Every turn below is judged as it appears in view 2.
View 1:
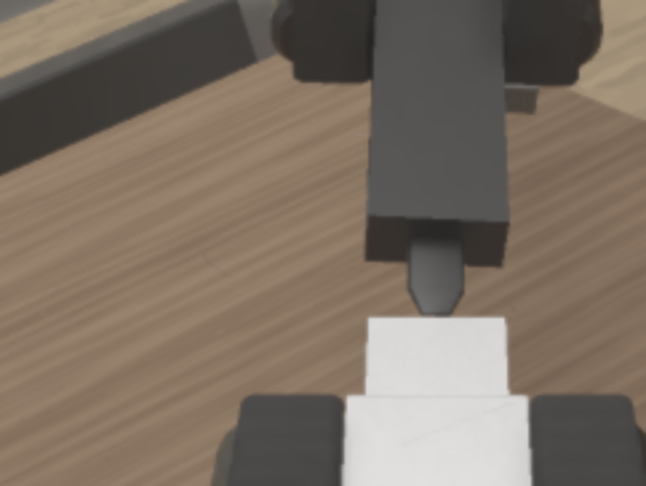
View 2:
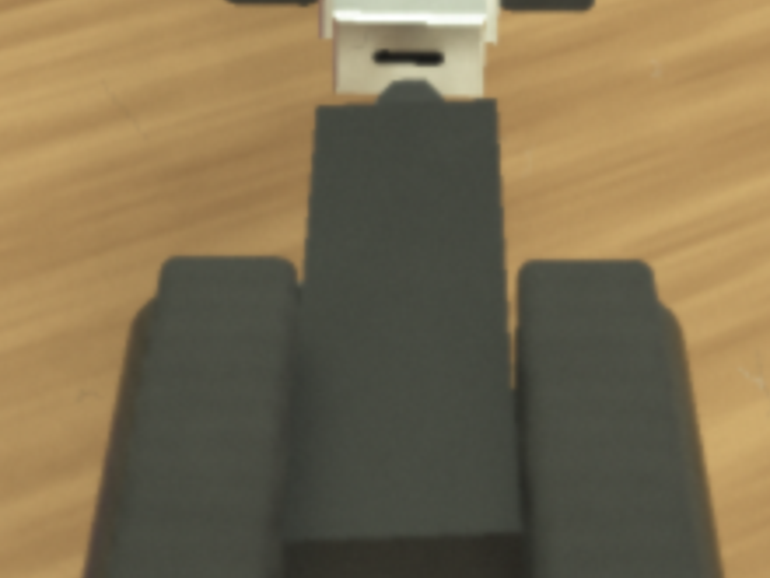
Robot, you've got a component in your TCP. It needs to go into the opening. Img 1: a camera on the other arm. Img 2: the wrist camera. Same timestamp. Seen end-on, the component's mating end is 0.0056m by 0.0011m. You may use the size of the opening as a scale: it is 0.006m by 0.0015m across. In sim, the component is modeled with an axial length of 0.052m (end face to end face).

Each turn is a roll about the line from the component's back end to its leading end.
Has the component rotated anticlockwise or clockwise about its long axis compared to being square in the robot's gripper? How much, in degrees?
3° anticlockwise
